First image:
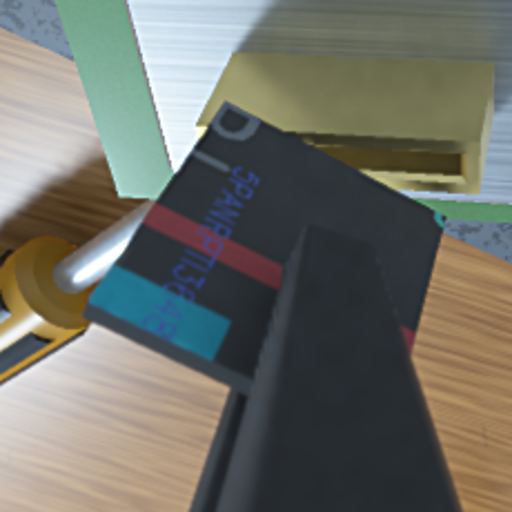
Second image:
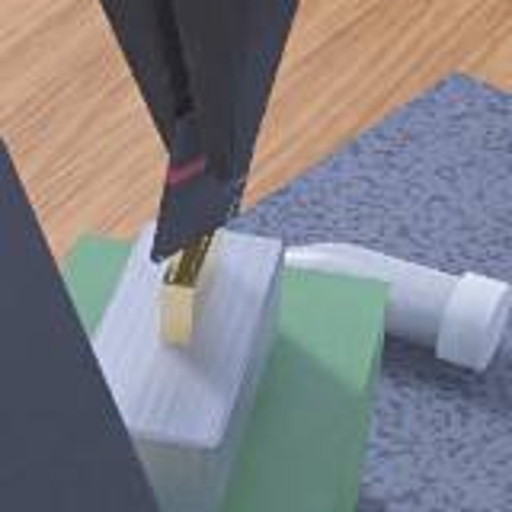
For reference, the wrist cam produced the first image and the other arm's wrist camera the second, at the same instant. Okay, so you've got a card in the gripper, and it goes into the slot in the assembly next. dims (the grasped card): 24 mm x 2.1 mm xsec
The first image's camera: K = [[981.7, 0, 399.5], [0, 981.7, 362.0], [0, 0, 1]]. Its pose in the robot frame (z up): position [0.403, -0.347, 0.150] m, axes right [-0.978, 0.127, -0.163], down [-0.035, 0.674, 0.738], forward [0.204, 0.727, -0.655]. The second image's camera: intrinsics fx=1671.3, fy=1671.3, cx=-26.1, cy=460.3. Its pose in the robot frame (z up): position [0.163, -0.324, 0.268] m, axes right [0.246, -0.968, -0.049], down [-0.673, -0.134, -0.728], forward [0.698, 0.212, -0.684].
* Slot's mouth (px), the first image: (337, 160)
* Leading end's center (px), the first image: (334, 166)
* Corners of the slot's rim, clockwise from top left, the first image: (215, 142), (461, 156), (461, 179), (220, 164)
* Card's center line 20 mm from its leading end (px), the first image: (280, 286)
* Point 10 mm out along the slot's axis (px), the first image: (315, 226)
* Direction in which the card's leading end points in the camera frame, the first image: [0.17, -0.64, 0.75]
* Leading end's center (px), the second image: (194, 239)
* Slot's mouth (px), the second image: (194, 243)
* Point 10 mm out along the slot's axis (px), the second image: (196, 200)
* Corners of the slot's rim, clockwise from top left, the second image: (201, 207), (215, 209), (186, 281), (172, 279)
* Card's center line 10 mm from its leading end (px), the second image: (203, 197)
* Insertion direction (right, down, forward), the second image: [0.05, 0.73, 0.68]
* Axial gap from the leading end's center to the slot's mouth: 1 mm
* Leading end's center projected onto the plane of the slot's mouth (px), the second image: (194, 243)
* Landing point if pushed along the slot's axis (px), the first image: (336, 160)
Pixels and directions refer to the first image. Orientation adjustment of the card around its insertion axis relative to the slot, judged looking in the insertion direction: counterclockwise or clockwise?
counterclockwise
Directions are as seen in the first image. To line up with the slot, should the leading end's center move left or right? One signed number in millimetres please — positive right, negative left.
0
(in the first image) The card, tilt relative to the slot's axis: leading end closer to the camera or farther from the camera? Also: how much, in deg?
7° farther
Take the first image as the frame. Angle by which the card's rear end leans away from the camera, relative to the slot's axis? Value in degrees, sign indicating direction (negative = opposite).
-7
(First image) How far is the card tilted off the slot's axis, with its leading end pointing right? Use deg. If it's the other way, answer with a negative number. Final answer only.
3
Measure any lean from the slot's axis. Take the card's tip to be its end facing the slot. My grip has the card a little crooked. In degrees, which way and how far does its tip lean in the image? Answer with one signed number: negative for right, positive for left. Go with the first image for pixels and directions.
-3°
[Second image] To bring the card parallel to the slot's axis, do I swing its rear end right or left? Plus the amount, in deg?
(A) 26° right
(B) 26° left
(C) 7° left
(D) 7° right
C
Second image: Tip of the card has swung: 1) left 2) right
1
